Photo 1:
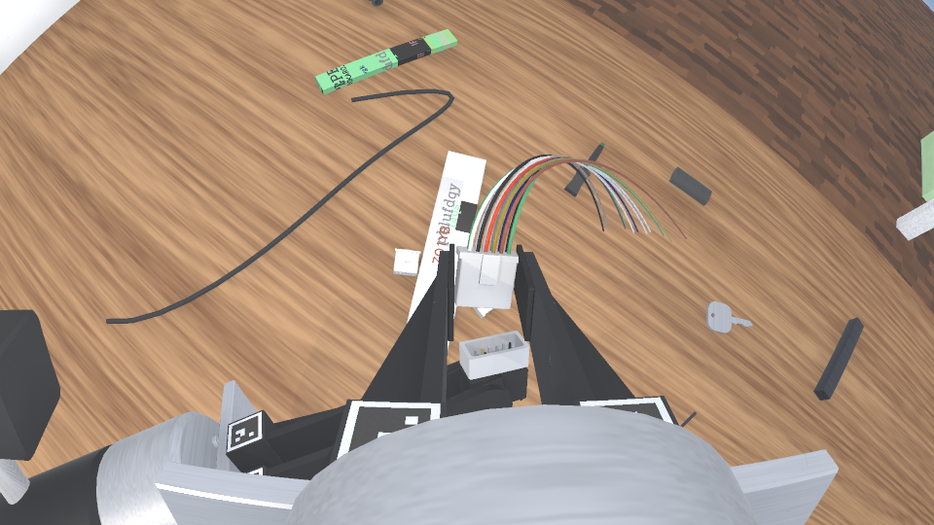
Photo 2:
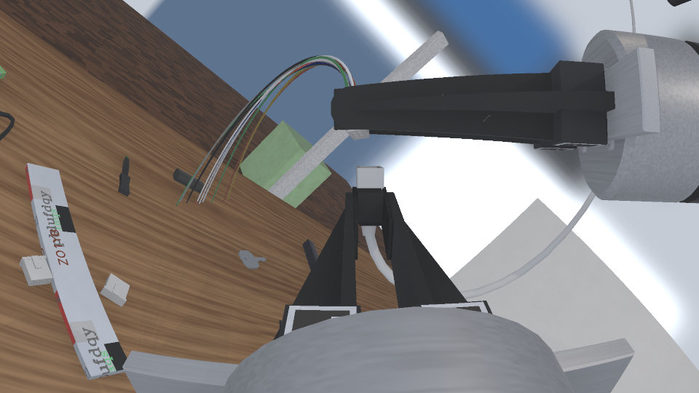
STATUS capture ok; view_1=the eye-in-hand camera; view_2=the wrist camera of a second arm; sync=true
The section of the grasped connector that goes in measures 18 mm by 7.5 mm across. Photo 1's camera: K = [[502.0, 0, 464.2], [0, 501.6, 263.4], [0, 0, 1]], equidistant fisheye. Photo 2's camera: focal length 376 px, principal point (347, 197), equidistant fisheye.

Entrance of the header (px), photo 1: (494, 344)
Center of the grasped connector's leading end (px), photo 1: (481, 304)
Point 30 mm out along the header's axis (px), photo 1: (495, 262)
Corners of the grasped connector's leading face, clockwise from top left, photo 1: (452, 298), (505, 301), (510, 309), (455, 306)
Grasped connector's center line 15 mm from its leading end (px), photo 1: (487, 259)
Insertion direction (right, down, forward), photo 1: [0.02, 0.91, 0.42]
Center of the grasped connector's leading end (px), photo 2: (358, 134)
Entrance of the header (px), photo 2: (369, 166)
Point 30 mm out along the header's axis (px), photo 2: (369, 97)
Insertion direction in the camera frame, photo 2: [0.00, 0.99, 0.12]
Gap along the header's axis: 14 mm
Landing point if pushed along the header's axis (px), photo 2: (358, 167)
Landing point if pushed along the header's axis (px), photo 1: (481, 339)
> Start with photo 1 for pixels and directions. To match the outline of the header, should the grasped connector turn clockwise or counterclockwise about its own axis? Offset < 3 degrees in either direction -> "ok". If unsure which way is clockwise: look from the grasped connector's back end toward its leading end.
Counterclockwise
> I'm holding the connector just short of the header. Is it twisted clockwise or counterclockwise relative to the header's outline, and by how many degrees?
Clockwise, 11 degrees.
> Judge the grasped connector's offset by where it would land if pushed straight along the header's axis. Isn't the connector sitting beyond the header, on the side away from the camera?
Yes
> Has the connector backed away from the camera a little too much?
Yes
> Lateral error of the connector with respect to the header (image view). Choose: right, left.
Left
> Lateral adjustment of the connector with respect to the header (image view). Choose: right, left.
Right
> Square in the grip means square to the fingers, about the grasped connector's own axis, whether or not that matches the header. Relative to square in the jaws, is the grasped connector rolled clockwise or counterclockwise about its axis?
Counterclockwise
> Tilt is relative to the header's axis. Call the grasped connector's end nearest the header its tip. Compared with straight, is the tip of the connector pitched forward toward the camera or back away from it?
The tip is pitched forward toward the camera.
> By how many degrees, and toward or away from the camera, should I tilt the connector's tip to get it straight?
10 degrees, away from the camera.
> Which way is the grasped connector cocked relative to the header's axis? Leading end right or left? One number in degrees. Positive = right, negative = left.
-8
